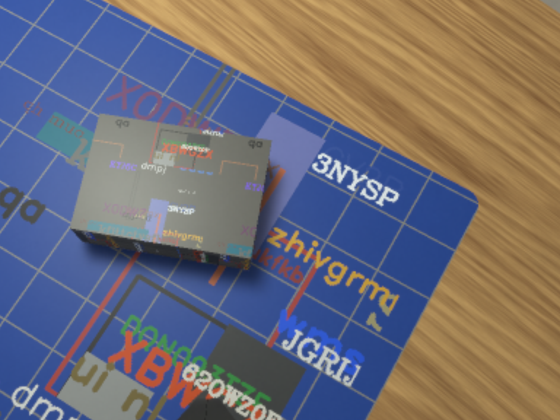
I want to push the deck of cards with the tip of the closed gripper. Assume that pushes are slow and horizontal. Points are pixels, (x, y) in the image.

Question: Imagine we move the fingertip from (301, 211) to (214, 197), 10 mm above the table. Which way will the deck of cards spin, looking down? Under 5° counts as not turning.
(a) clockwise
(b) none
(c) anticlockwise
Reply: b
